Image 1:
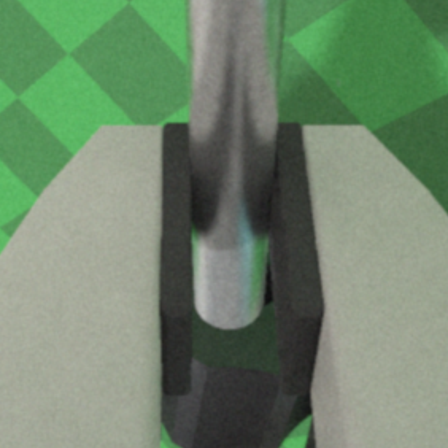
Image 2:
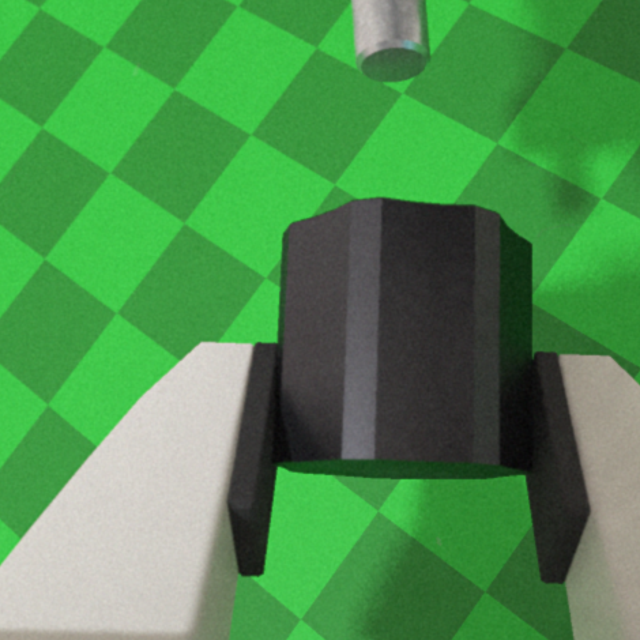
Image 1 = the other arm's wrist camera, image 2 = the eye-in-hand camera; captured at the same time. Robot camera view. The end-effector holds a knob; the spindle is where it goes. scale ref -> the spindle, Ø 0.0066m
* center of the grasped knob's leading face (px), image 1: (250, 282)
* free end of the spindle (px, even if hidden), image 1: (228, 300)
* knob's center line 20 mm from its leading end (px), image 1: (230, 365)
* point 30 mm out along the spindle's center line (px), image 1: (226, 427)
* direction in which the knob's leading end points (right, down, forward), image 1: [0.08, -0.64, -0.77]
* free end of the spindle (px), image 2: (393, 65)
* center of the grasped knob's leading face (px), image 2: (406, 245)
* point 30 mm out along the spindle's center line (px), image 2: (418, 403)
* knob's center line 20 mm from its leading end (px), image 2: (401, 447)
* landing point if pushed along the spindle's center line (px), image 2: (397, 120)
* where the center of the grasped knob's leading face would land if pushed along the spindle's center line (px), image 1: (253, 215)
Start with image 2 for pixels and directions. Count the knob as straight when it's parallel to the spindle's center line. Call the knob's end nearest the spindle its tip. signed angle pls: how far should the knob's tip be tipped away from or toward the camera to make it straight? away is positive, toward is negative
-3°
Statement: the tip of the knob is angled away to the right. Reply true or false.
true
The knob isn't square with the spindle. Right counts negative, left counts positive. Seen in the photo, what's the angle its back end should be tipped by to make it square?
-5°
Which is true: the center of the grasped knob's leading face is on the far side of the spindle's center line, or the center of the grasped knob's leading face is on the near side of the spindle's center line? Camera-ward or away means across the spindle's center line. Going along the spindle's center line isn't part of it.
far side
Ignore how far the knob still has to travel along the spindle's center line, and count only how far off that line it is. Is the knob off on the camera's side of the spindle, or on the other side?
the other side
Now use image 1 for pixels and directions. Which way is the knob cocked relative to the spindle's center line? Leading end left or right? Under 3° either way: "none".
right
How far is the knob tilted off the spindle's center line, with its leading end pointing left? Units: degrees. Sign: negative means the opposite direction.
-6
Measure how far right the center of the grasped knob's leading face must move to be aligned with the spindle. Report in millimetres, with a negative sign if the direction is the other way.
-2.1
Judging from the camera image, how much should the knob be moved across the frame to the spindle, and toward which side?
2.1 mm toward the left
